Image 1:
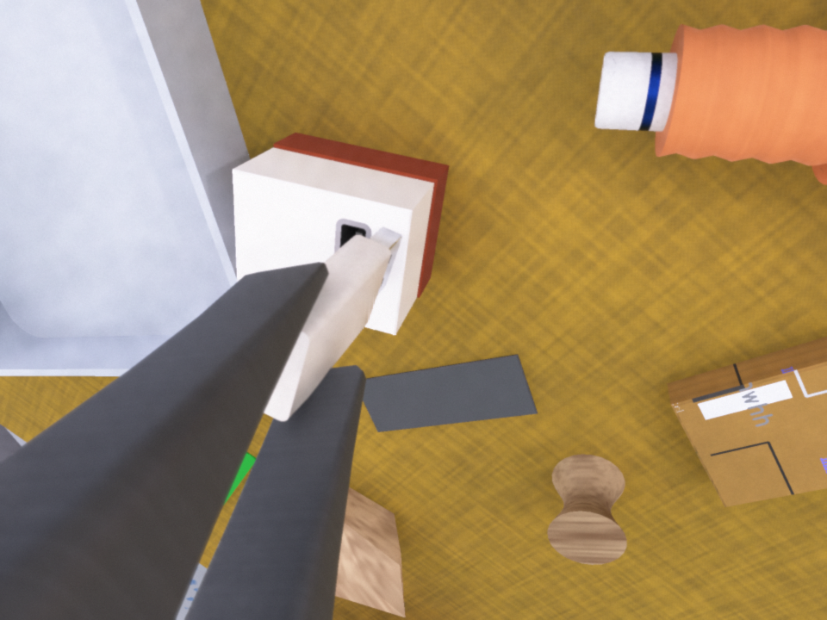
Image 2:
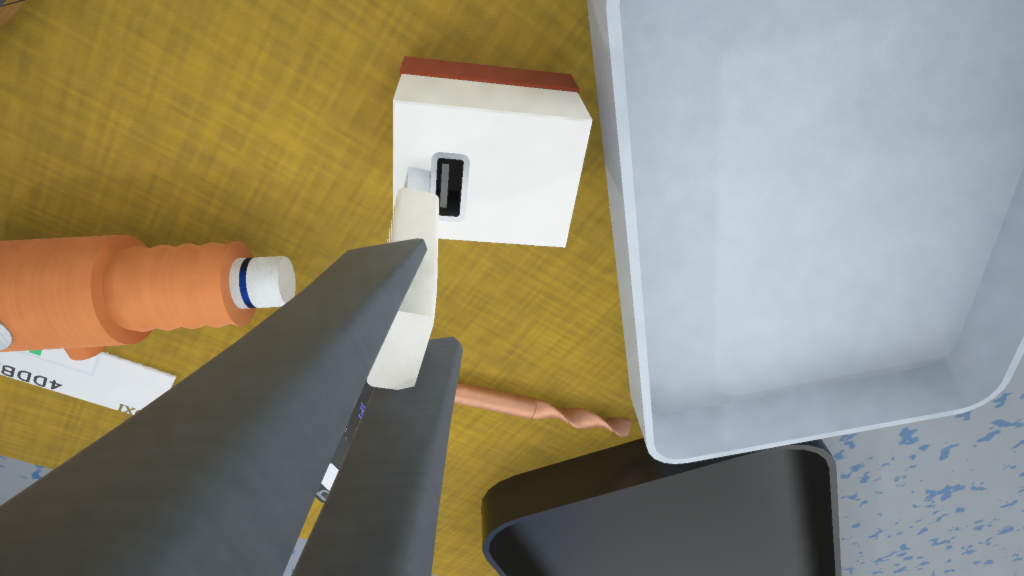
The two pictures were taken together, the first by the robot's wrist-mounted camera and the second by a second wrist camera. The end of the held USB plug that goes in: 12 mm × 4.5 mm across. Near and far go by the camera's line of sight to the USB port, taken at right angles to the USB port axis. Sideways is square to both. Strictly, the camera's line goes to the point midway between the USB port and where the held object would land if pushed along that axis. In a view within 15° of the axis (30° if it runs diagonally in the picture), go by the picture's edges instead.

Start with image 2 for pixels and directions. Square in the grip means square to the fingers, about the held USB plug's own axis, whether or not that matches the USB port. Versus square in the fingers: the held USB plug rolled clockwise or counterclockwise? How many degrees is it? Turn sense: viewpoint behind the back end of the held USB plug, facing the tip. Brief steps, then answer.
Across its tip, its midline runs from (402, 191) to (424, 196)
Square in the fingers, that would run from (403, 196) to (424, 191)
So it's rolled about 30° clockwise
Answer: 30 degrees clockwise
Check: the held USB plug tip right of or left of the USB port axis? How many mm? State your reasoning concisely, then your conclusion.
Tip at (413, 194), USB port at (448, 188)
Gap along the axis ≈ 0.5 mm
Pushed straight in, it lands at (413, 193)
Its miss has a component of 34.2 px left
Scale that way ≈ 5.05 px/mm
Offset = 34.2 / 5.05 = 6.8 mm
Answer: 6.8 mm left
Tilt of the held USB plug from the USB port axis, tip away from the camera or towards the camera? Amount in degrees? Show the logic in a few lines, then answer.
If it were straight, the held USB plug would be seen about 27° from end-on
It's seen about 30° from end-on
Its back end leans 30 - 27 = 3° away from the camera, so its tip points towards the camera
Answer: 3 degrees towards
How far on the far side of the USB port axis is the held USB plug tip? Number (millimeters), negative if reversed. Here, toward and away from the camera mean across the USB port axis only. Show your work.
Image 2: tip at (413, 194), USB port at (448, 188)
Image 1: tip at (384, 256), USB port at (351, 255)
Let g be the gap along the axis, d the offset away from image 2's camera, and s the offset to the right in image 2
s ≈ -6.8 mm
In image 2 it looks 1.6 mm out along the axis: 0.44 g + 0.9 d + 0.06 s = 1.6
In image 1 it looks -4.0 mm out along the axis: 0.54 g - 0.74 d + 0.4 s = -4.0
Solving: g = 0.4 mm, d = 2.0 mm
Answer: 2.0
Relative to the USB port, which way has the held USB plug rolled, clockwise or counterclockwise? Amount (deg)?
10 degrees clockwise
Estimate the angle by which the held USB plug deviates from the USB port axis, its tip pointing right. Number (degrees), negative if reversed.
-2
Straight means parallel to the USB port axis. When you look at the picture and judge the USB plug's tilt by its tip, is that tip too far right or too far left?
The tip is too far left.
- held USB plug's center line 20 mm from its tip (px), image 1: (344, 298)
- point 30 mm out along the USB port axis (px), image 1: (283, 332)
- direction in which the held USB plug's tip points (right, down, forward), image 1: [0.29, -0.43, 0.86]
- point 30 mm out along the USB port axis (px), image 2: (444, 273)
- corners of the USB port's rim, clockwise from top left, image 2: (437, 157), (464, 159), (459, 217), (434, 215)
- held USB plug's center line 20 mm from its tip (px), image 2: (408, 253)
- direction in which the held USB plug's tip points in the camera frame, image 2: [-0.08, -0.64, 0.77]
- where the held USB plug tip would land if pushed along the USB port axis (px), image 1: (384, 255)
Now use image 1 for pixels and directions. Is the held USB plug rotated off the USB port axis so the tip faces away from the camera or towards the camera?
away
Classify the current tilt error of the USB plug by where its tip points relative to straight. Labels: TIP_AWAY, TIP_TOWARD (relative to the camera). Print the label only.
TIP_AWAY
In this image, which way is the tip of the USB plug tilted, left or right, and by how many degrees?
Right, 3 degrees
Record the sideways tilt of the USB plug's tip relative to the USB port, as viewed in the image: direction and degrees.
Right, 3°
